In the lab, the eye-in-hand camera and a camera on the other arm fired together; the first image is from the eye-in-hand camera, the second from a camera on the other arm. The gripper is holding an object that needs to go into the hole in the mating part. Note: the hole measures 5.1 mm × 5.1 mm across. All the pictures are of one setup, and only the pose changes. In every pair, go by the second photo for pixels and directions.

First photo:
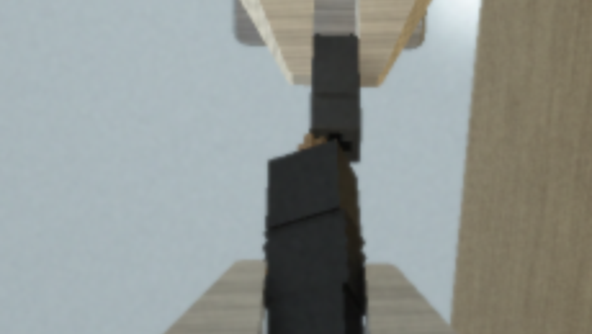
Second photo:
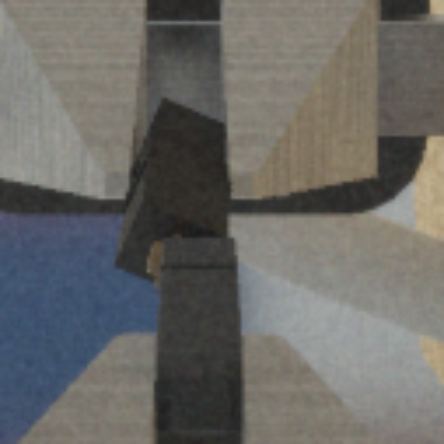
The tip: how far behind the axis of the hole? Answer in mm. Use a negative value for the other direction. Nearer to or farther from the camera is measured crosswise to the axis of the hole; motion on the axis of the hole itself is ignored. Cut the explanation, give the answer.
+1
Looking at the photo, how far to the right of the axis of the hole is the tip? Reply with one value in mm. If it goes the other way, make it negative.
-3
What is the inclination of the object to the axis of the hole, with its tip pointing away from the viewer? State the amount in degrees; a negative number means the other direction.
0
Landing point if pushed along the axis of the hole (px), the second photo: (168, 276)

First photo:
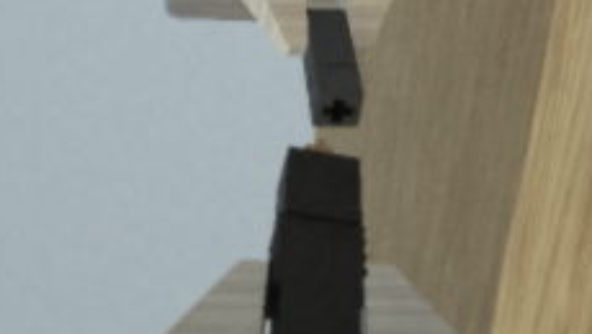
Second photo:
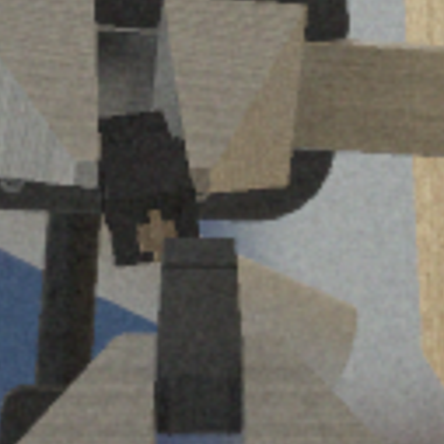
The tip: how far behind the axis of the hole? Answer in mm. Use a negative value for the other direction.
+2
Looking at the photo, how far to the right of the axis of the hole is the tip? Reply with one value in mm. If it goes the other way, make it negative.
-5
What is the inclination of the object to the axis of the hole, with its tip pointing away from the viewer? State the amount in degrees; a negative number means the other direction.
-4
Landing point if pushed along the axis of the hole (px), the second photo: (156, 290)

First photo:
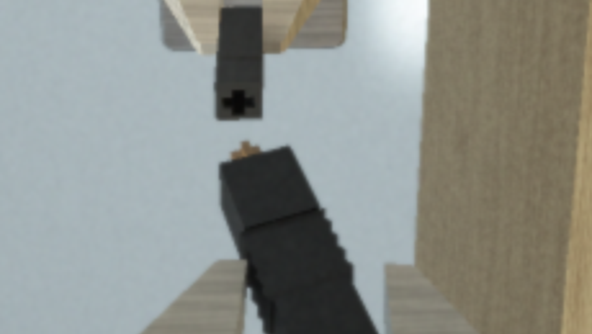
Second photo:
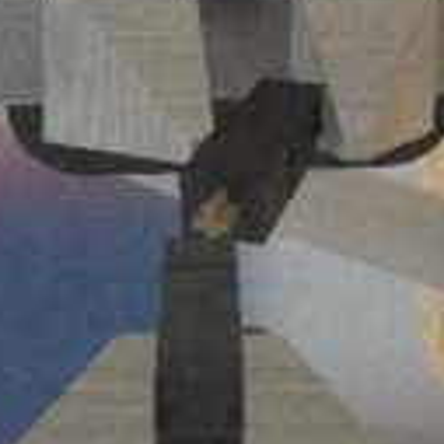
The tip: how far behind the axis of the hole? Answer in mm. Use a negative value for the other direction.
+1
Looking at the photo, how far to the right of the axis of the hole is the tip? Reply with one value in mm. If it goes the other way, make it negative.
+1
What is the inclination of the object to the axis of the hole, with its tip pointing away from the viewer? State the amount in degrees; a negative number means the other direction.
+1
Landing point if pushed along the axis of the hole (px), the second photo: (210, 278)

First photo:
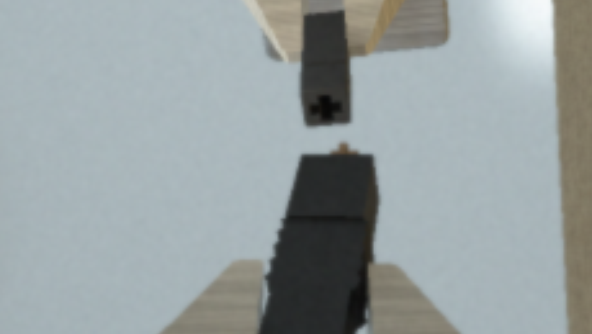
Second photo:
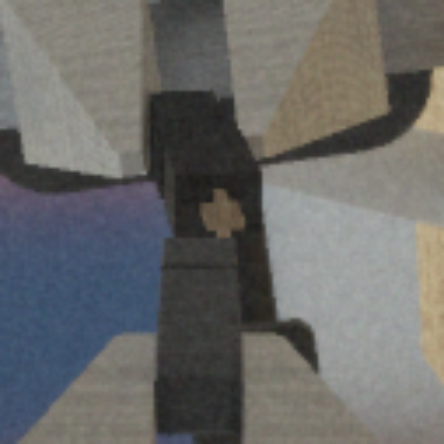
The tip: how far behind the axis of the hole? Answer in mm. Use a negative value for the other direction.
0
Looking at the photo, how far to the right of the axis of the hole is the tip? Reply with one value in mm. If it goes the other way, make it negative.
+3
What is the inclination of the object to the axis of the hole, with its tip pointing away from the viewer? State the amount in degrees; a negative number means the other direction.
-2
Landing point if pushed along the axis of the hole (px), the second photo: (228, 269)

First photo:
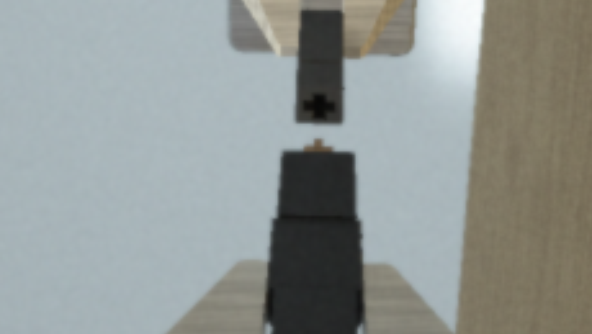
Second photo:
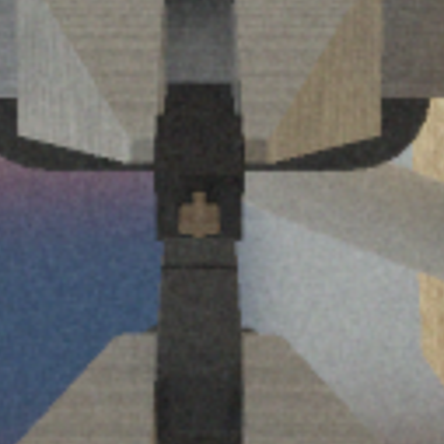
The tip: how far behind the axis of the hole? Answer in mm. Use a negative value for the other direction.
0
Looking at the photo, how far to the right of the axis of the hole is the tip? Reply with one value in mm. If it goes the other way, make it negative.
0
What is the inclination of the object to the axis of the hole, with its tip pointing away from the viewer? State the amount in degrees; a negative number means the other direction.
0
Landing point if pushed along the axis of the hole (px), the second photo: (199, 270)
